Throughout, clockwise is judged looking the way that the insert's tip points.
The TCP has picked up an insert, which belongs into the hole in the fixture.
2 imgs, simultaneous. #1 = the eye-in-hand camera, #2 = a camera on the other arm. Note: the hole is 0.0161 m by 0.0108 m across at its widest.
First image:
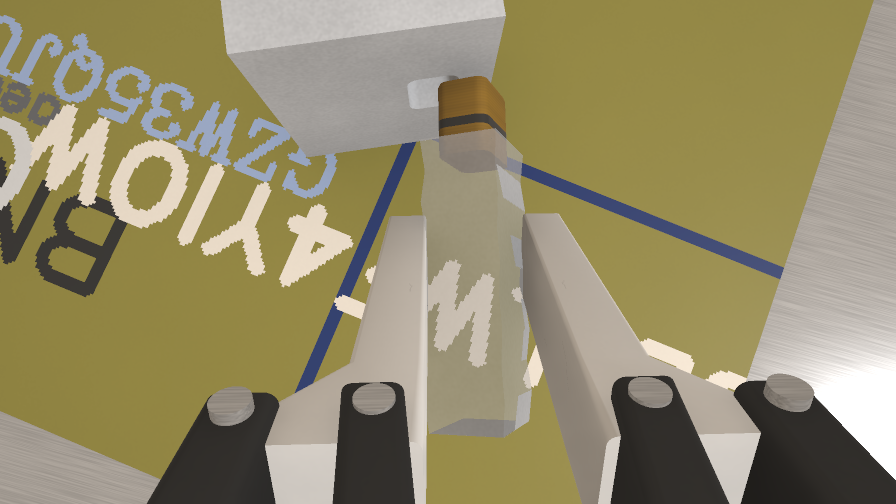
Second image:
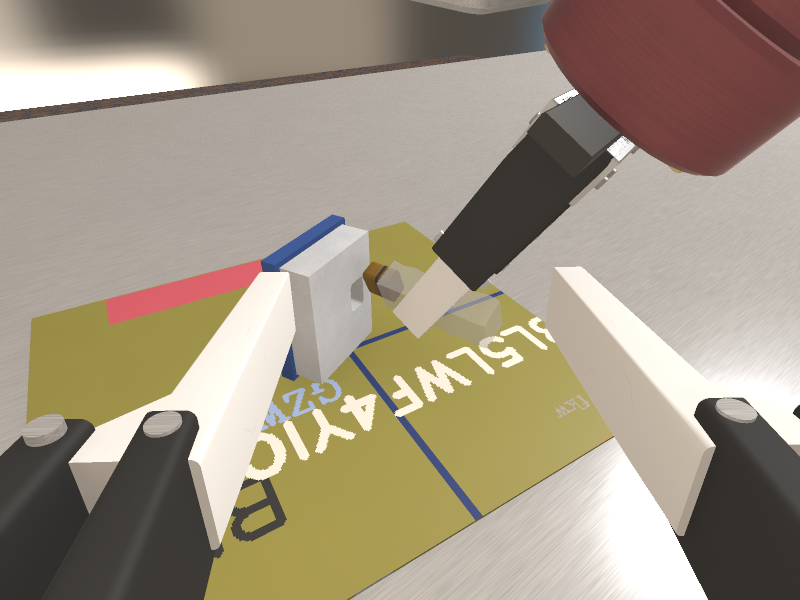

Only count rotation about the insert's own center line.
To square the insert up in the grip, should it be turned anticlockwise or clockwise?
Clockwise
